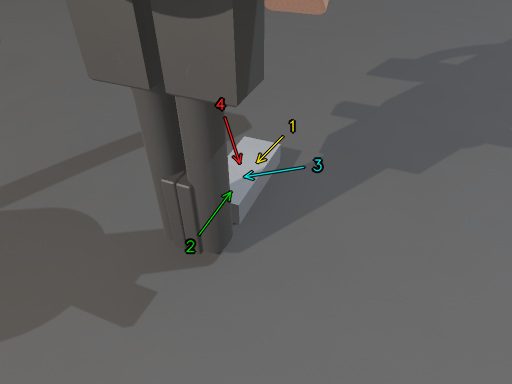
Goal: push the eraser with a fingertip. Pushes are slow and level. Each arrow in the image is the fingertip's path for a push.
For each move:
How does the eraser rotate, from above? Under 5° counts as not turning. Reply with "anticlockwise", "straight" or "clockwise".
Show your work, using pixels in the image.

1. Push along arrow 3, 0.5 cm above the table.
Center of mass: (242, 176)
Path: (303, 167) to (244, 176)
Looking along the push, its line passes 0.1 cm right of the center of mass.
The fingertip meets that side 37° from head-on, so it slides along it, and the force ends up right of the center of mass.
That turns it counterclockwise.
Answer: anticlockwise
